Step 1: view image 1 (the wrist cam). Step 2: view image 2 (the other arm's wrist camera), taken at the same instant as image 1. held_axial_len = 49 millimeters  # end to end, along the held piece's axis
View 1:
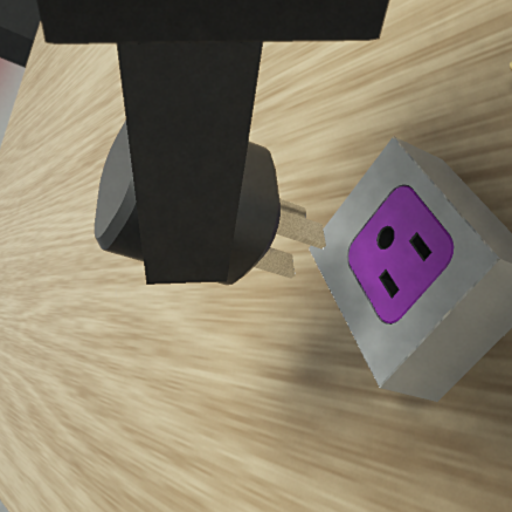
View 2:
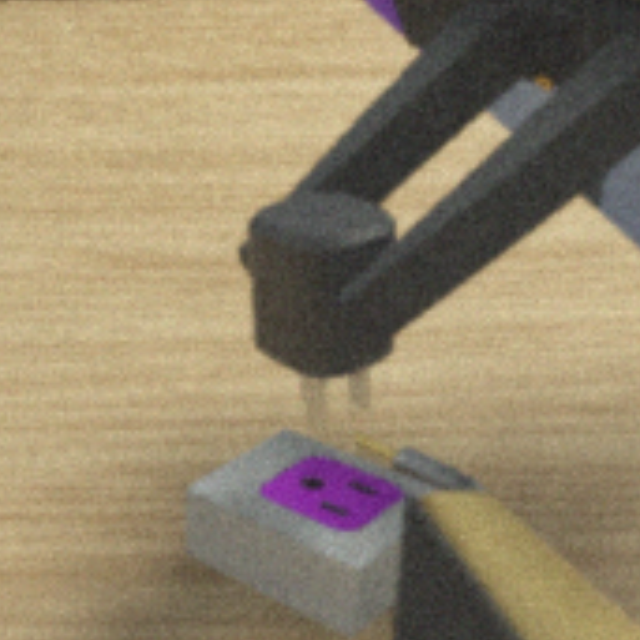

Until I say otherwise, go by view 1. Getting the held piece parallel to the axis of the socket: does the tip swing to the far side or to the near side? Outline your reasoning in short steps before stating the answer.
Tip at (305, 235)
30 mm back along its center line: (193, 198)
If it were straight, that would be at (198, 197)
The difference has a component of 4.4 px to the far side
At about 1.87 px/mm, that's 4.4 / 1.87 = 2.4 mm
Its back end leans asin(2.4 / 30) = 5° that way, so its tip points to the near side
Answer: Far side
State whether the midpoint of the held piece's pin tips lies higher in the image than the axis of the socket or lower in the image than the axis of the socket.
Lower
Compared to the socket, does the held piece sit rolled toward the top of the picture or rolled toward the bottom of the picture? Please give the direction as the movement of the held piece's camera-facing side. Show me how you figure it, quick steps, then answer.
Across its tip, its midline runs from (289, 251) to (322, 217)
Matched to the socket, that would run from (290, 257) to (320, 212)
So it's rolled about 15° toward the bottom of the picture
Answer: Down
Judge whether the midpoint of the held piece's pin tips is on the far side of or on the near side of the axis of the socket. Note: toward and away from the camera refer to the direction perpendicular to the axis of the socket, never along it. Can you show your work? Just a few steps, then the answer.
View 1: tip at (305, 235), socket at (395, 252)
View 2: tip at (324, 407), socket at (331, 491)
Let g be the gap along the axis, d the offset away from view 1's camera, and s the offset downward in view 1
s ≈ 3.7 mm
In view 1 it looks 20.9 mm out along the axis: 0.74 g + 0.67 d - 0.01 s = 20.9
In view 2 it looks -3.3 mm across the axis (right is positive): -1.0 d - 0.09 s = -3.3
Solving: g = 25.6 mm, d = 3.0 mm
Answer: Far side
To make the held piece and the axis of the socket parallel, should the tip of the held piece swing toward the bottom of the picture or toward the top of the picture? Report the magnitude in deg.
1° down
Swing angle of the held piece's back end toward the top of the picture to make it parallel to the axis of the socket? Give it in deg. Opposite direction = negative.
1
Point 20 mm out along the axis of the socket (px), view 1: (335, 229)
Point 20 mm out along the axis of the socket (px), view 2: (337, 422)
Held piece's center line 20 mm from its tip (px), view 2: (323, 331)
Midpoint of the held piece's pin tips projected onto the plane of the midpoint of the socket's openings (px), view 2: (317, 497)
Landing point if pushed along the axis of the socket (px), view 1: (382, 262)
